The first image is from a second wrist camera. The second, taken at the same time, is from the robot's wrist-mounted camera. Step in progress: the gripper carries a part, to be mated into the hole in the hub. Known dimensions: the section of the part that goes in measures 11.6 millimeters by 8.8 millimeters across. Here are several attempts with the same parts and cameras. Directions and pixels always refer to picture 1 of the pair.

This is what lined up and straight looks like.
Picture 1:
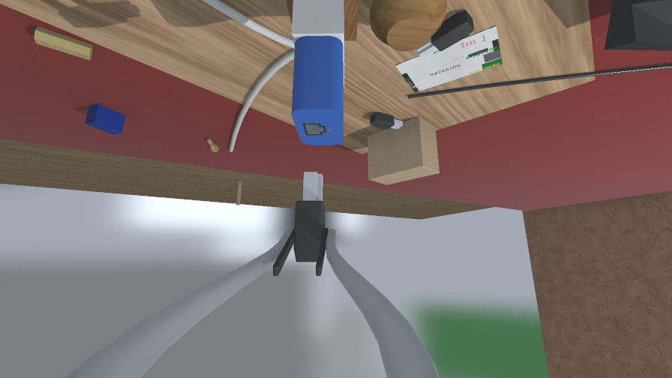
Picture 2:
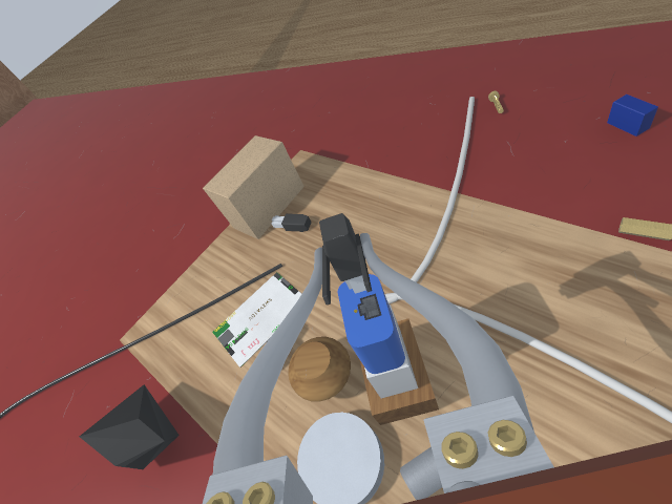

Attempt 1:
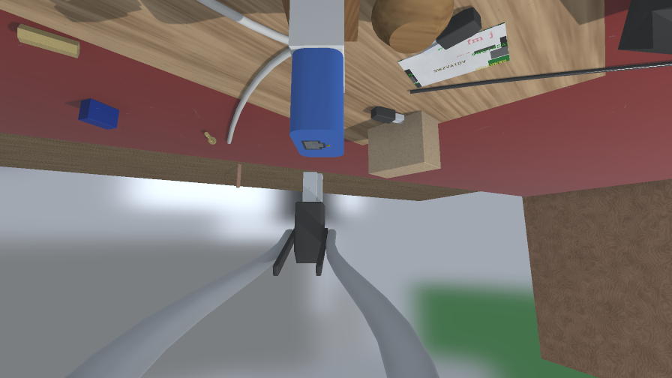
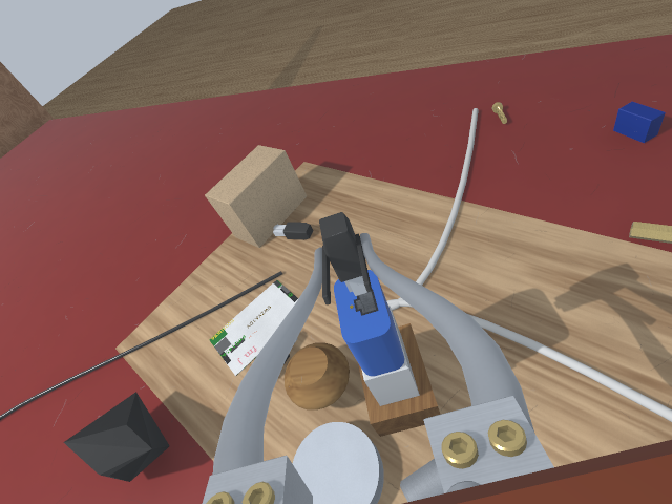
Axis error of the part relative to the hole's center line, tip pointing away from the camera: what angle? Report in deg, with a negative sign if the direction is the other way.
0
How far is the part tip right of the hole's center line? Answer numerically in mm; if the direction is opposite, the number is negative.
0
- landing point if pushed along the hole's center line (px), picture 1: (312, 145)
